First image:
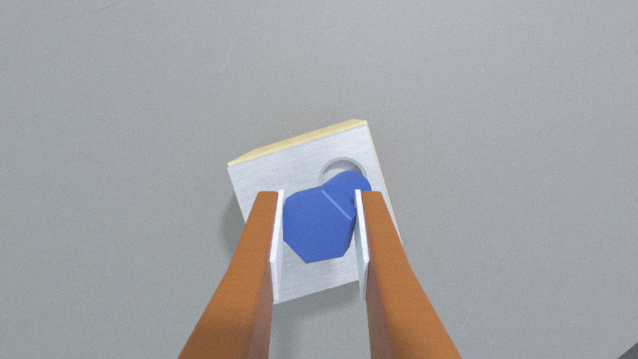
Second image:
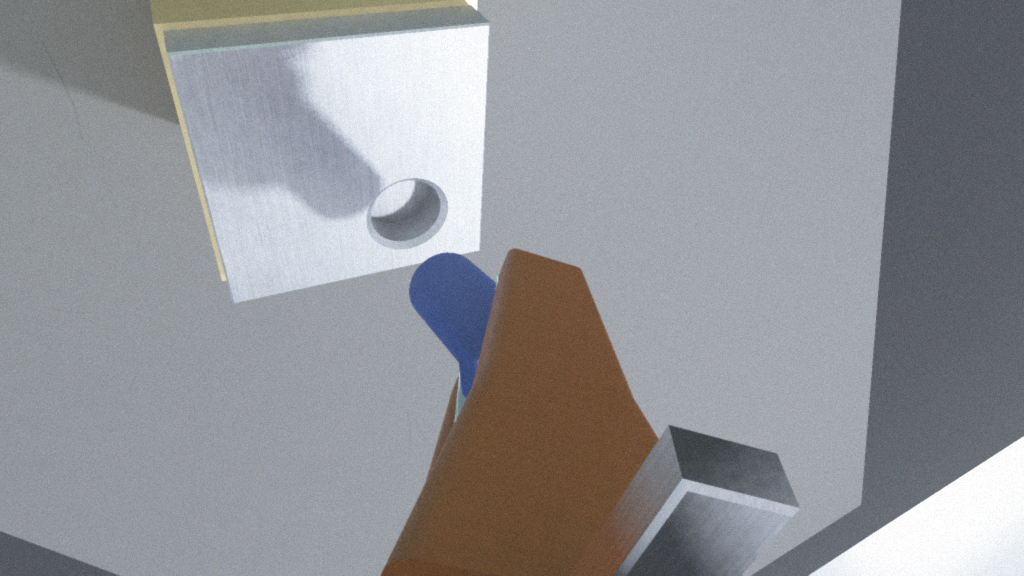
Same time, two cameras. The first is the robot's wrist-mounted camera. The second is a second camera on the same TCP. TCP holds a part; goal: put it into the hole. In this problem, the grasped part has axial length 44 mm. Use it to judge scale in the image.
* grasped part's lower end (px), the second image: [444, 287]
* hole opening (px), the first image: [342, 181]
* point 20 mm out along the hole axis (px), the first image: [345, 188]
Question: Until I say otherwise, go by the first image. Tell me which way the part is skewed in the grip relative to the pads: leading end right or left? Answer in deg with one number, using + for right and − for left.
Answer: 18
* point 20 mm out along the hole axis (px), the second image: [433, 261]
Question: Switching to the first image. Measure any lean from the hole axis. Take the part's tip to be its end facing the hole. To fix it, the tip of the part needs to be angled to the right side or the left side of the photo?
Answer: It needs to be angled to the left side.
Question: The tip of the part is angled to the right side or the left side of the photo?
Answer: It is angled to the right side.
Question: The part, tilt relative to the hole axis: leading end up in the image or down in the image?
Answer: up
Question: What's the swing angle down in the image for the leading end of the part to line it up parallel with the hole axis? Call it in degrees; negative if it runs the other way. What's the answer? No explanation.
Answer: 4
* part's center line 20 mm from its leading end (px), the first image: [335, 206]
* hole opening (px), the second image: [408, 215]
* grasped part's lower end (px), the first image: [349, 192]
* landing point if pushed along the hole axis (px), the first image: [345, 181]
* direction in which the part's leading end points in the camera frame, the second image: [-0.43, -0.34, 0.84]
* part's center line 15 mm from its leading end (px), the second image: [468, 311]
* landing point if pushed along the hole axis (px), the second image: [407, 218]
